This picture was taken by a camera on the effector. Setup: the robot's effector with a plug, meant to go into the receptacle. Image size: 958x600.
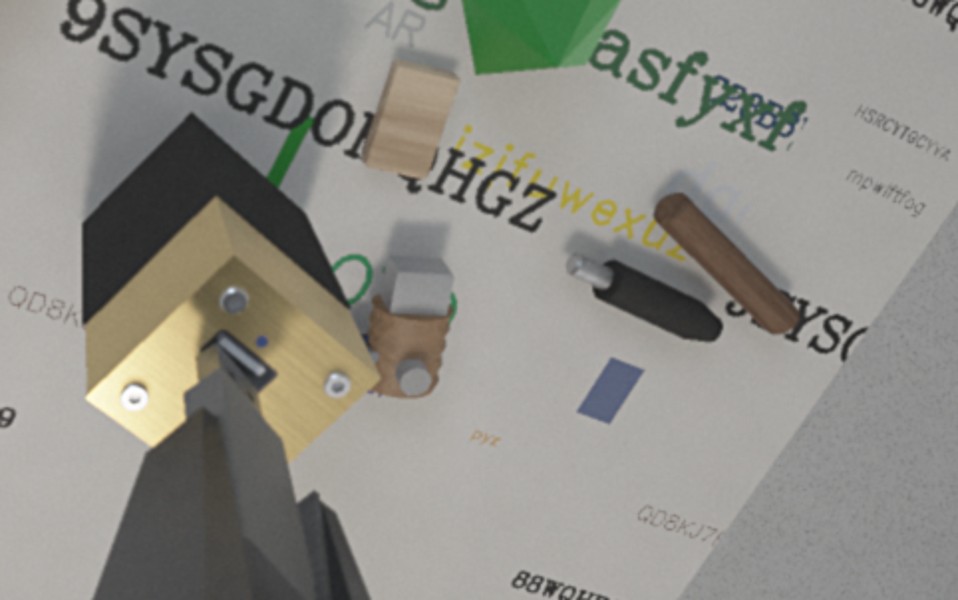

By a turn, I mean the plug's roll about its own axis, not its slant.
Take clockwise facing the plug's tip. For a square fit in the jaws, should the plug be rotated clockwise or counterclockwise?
clockwise
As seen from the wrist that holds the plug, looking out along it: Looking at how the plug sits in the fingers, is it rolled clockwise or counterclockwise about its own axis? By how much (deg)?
clockwise, 10°
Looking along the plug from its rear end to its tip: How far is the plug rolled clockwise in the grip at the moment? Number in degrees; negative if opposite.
10
